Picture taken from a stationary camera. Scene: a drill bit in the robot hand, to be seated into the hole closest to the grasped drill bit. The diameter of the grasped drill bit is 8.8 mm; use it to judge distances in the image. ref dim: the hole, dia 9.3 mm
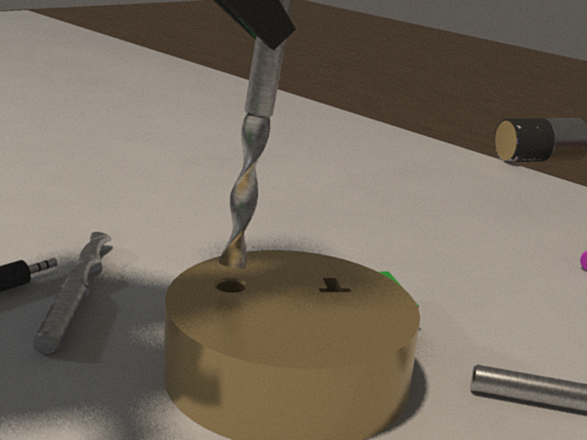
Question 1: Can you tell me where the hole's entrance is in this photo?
(230, 285)
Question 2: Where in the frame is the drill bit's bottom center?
(232, 265)
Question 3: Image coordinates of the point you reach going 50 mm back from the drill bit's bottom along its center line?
(258, 112)
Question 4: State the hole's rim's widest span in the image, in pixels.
29 px
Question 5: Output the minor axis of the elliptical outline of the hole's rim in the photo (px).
13 px
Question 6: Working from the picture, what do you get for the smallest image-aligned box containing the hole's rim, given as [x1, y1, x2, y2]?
[216, 278, 245, 291]
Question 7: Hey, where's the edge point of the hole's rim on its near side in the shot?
(230, 291)
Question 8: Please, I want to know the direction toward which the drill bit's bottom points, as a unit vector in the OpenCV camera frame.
[-0.18, 0.93, 0.31]
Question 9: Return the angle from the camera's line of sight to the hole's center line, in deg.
64°
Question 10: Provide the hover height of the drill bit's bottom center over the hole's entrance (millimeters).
7.1 mm
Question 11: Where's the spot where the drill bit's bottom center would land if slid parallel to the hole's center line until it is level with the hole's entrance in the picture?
(231, 285)
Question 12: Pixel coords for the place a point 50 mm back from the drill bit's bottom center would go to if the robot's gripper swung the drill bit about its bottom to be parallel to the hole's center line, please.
(241, 112)
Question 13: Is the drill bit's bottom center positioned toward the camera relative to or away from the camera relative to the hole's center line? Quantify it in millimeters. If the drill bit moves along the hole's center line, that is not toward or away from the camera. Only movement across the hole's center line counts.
toward, 0.2 mm
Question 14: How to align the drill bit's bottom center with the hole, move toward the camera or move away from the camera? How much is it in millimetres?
away, 0.2 mm
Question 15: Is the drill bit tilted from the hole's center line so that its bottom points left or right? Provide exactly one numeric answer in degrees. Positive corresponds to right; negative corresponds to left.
-6
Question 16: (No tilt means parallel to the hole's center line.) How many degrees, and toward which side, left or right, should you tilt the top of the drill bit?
6 degrees, left
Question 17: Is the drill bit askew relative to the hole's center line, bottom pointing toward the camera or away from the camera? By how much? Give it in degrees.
toward, 3°
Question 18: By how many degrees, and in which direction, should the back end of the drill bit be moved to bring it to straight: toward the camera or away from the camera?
3°, toward the camera
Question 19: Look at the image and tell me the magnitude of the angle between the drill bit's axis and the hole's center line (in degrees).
7°
